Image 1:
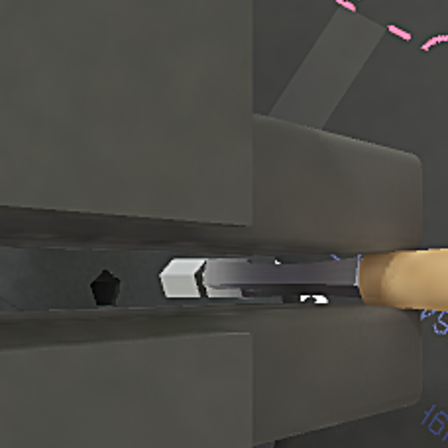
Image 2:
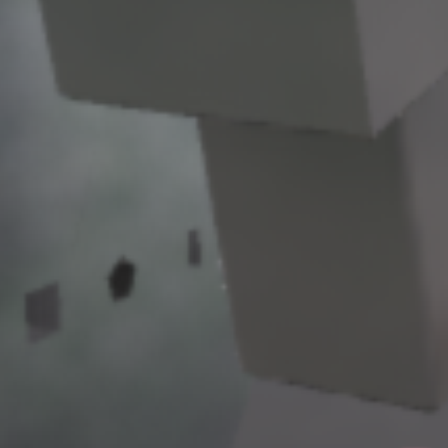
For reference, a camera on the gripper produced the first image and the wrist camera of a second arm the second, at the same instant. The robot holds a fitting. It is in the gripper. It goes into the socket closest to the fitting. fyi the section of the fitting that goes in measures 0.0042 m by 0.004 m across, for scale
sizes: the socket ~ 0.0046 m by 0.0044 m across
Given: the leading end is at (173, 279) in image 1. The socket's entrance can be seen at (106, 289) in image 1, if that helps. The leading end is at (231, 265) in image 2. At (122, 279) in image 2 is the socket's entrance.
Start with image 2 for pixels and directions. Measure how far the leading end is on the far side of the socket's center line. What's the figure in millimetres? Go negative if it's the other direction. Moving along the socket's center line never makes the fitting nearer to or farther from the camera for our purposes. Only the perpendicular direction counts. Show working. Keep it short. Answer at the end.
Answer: Image 2: leading end at (231, 265), socket at (122, 279)
Image 1: leading end at (173, 279), socket at (106, 289)
Let g be the gap along the axis, d the offset away from image 2's camera, and s the offset downward in image 2
s ≈ -3.3 mm
In image 2 it looks 10.1 mm out along the axis: 0.82 g + 0.58 d + 0.01 s = 10.1
In image 1 it looks -1.2 mm across the axis (down is positive): -0.84 d + 0.55 s = -1.2
Solving: g = 12.9 mm, d = -0.7 mm
=> -0.7
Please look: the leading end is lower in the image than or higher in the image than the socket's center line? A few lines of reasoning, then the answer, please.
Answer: Leading end at (231, 265), socket at (122, 279)
Gap along the axis ≈ 12.9 mm
Pushed straight in, it lands at (123, 246)
Its miss has a component of 33.2 px toward the top of the picture
Scale that way ≈ 10.06 px/mm
Offset = 33.2 / 10.06 = 3.3 mm
=> Higher
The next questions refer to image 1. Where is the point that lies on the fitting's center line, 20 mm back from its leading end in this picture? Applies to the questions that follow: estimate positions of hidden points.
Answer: (328, 279)
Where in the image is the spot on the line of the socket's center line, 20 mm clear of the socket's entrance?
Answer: (244, 290)
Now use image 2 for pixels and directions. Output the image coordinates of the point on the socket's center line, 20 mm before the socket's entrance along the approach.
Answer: (291, 311)
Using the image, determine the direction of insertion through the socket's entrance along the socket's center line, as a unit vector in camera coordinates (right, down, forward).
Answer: [-0.85, -0.16, 0.50]
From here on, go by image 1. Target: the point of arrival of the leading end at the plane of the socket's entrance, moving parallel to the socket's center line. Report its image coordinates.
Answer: (85, 279)
